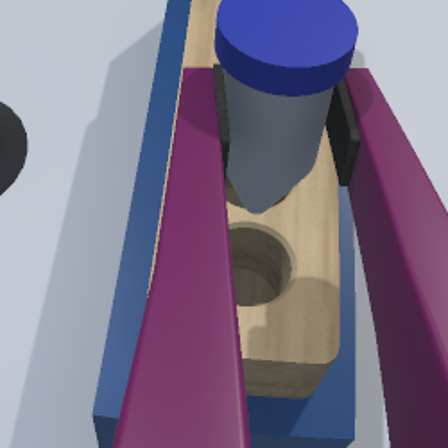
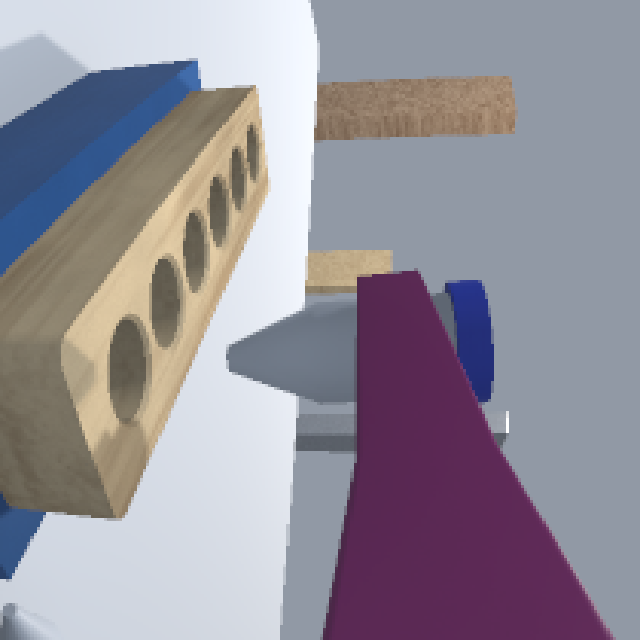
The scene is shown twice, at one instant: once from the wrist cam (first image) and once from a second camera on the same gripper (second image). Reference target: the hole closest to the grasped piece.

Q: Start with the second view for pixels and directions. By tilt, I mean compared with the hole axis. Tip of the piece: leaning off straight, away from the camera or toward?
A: Toward
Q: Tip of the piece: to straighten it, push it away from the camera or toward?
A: Away
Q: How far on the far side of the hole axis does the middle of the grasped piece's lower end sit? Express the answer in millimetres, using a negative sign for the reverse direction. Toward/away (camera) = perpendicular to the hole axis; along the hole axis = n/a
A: 3.3
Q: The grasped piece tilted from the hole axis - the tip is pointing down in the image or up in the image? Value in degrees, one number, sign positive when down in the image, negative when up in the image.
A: 4
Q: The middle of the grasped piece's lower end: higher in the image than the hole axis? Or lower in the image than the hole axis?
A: Higher
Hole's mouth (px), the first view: (247, 263)
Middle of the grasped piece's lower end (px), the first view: (256, 205)
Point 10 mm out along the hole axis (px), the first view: (251, 247)
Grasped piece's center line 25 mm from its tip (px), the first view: (267, 143)
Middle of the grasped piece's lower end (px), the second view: (228, 358)
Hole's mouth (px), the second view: (131, 370)
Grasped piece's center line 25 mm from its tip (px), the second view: (327, 352)
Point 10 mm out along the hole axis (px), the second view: (167, 371)
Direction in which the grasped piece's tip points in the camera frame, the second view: [-0.99, 0.08, 0.13]
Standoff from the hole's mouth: 25.3 mm
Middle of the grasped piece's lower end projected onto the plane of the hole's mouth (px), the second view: (136, 357)
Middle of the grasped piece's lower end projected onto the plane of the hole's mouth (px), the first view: (245, 250)
